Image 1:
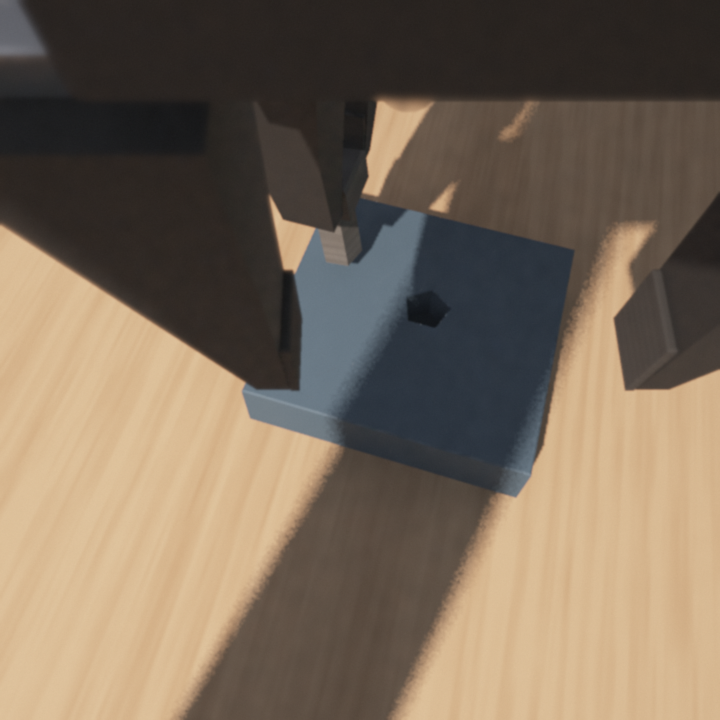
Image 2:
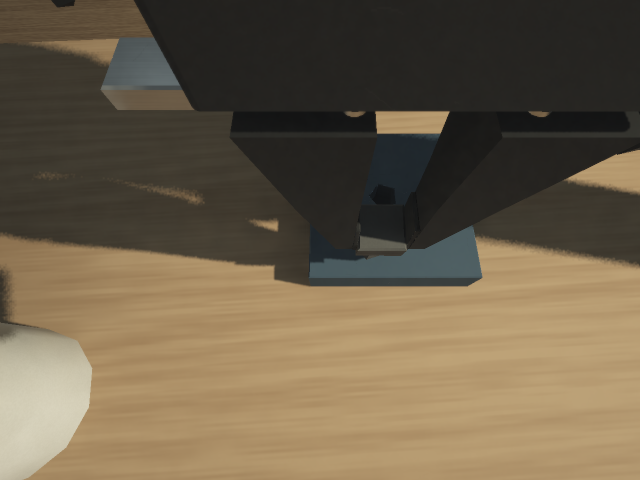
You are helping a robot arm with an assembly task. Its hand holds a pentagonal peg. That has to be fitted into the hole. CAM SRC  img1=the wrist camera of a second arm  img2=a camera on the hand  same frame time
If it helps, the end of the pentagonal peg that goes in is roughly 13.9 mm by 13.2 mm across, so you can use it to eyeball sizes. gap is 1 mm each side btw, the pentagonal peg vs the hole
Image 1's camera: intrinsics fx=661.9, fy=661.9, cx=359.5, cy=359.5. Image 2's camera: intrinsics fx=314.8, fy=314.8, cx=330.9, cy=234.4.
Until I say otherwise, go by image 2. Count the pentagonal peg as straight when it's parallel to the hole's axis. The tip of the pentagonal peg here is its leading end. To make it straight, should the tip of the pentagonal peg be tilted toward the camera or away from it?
The tip should be tilted 7° toward the camera.

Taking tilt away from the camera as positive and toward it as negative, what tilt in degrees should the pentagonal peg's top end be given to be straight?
+7°

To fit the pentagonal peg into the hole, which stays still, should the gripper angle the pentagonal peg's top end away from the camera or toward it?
Angle the top end 7 degrees away from the camera.

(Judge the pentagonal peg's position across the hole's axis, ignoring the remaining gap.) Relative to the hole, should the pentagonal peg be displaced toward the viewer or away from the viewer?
Away from the viewer

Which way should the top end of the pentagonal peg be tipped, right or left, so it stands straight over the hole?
It should be tipped left.

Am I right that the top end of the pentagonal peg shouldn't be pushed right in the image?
Yes

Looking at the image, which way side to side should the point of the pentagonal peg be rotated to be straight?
Right
